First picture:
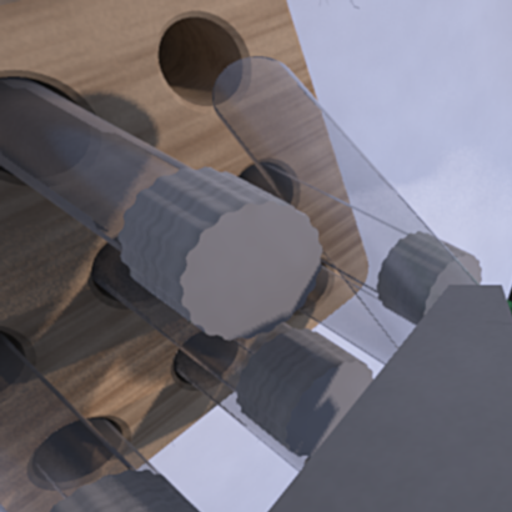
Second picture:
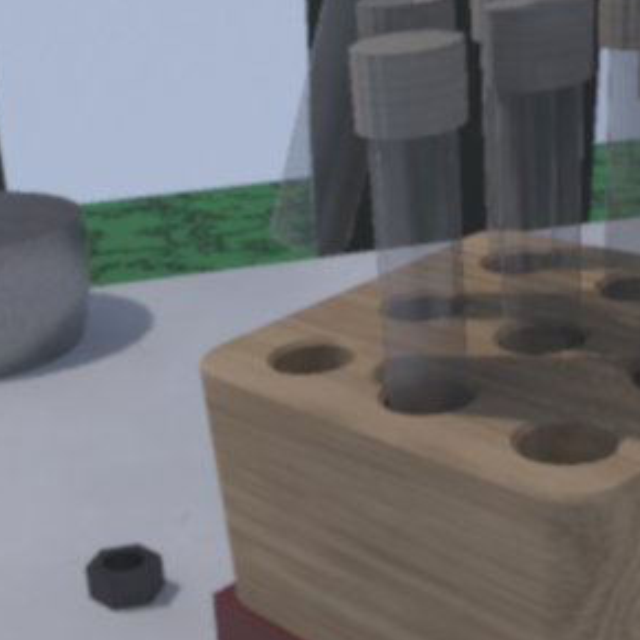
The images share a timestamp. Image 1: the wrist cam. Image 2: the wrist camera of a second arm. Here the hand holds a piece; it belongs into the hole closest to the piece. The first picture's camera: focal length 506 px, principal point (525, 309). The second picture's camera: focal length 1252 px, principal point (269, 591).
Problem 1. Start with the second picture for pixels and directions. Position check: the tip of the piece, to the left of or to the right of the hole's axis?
right

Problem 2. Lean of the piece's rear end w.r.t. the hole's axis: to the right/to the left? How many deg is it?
20° right

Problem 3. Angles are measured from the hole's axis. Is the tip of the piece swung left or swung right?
It's swung left.

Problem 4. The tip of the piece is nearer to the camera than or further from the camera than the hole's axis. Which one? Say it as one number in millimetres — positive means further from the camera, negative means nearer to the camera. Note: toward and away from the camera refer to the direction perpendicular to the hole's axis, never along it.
-5.9

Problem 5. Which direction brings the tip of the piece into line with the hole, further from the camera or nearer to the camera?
further

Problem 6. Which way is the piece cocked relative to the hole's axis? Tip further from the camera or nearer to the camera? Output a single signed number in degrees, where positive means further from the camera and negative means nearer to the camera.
1

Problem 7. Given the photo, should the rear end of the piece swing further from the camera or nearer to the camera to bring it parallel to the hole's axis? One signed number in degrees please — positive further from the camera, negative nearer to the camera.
1

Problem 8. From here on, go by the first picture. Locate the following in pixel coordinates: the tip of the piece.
(255, 93)

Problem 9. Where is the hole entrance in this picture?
(206, 64)

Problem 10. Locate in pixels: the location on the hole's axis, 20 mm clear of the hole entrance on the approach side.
(269, 90)

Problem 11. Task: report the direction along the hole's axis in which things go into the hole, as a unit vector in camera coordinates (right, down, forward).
[-0.83, -0.42, 0.38]

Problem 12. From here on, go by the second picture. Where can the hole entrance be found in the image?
(313, 355)

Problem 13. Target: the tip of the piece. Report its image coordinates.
(307, 242)

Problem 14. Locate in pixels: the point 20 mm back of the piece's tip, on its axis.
(334, 134)

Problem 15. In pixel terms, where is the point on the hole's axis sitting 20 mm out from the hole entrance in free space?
(301, 258)

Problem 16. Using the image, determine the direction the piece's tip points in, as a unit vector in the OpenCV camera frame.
[-0.23, 0.81, 0.54]

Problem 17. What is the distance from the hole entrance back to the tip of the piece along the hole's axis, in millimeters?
24.9

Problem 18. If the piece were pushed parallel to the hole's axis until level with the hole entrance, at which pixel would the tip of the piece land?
(321, 366)

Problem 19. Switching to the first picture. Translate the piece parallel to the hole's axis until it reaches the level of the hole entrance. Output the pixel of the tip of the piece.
(174, 60)
